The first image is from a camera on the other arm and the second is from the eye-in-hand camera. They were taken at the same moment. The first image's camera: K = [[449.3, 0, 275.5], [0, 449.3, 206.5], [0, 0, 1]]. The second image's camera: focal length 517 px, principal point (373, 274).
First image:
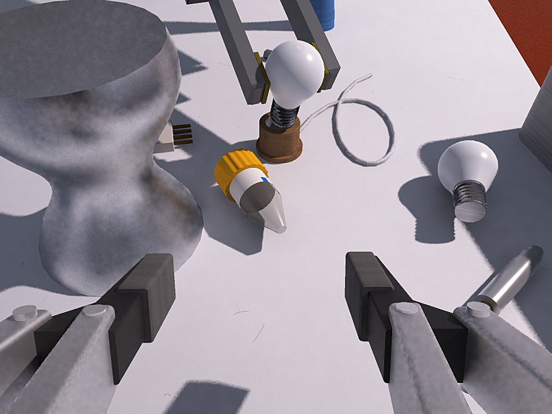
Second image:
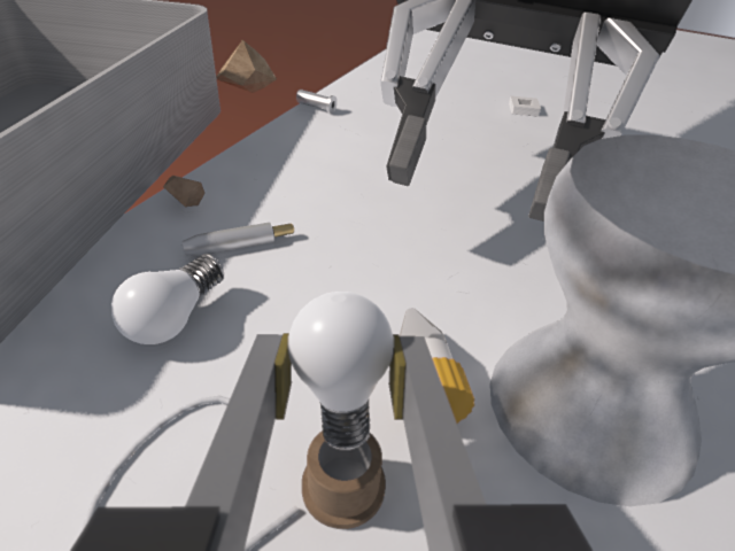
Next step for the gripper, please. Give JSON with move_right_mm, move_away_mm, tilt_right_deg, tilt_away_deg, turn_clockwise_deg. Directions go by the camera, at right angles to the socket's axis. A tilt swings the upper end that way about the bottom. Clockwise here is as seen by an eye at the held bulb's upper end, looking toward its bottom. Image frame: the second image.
{"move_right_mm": -0.2, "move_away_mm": -4.2, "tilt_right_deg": 4, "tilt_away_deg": -14, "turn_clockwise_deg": 0}

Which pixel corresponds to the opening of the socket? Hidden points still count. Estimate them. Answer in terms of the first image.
(279, 121)

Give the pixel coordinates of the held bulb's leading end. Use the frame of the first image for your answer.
(282, 118)

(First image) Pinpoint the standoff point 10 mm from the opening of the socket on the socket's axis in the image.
(280, 105)

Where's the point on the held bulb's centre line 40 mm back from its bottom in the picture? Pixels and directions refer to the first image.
(298, 55)

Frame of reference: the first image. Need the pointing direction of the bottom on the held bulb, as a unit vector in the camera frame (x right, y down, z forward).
[-0.17, 0.53, 0.83]

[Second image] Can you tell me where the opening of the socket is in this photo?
(344, 455)

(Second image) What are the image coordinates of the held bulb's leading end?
(346, 433)

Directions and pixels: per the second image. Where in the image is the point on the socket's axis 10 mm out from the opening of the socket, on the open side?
(345, 436)

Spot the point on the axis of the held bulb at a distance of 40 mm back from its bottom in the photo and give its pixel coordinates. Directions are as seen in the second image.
(339, 312)

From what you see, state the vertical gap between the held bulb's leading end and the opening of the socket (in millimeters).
4.9 mm

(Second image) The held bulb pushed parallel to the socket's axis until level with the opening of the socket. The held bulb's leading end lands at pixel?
(346, 442)

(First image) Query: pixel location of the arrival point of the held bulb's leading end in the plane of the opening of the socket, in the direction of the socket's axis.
(282, 126)
